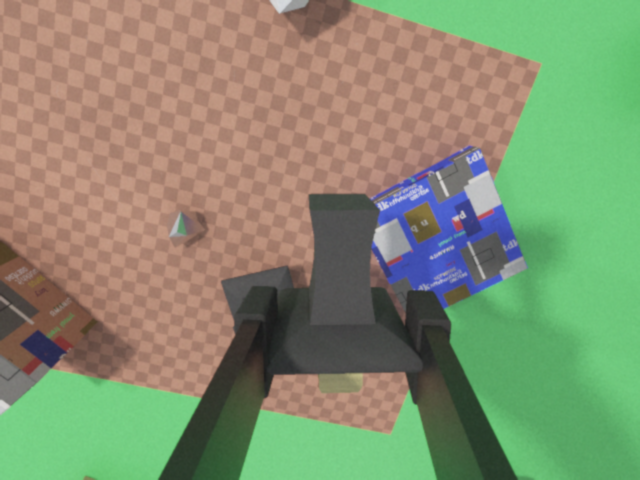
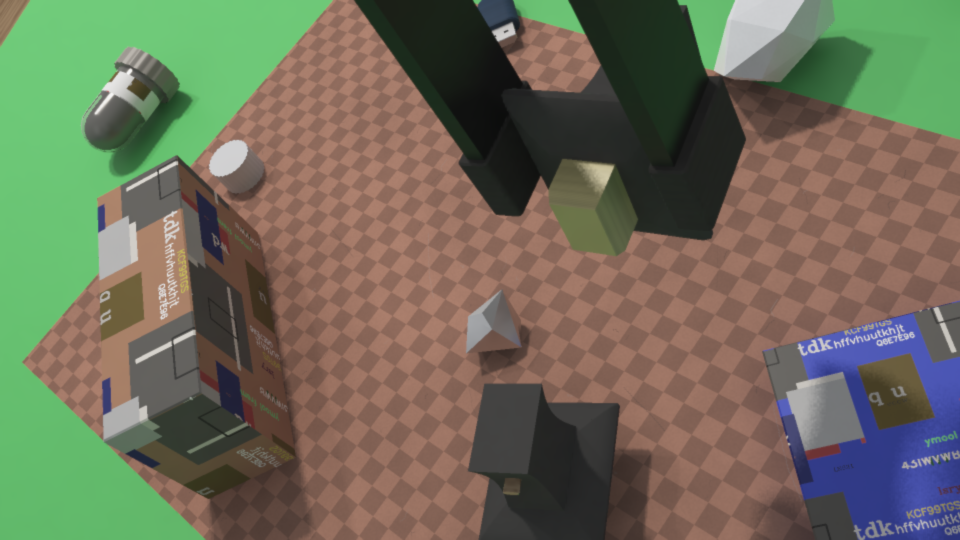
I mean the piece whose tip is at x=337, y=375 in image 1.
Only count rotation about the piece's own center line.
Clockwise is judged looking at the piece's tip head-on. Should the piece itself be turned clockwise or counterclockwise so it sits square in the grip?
Counterclockwise

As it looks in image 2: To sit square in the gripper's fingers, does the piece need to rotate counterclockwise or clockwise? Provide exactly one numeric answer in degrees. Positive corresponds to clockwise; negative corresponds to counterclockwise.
-6

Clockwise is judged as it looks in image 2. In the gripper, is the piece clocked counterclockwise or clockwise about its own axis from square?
Clockwise

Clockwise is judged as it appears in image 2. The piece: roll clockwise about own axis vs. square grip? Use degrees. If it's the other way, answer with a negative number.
6
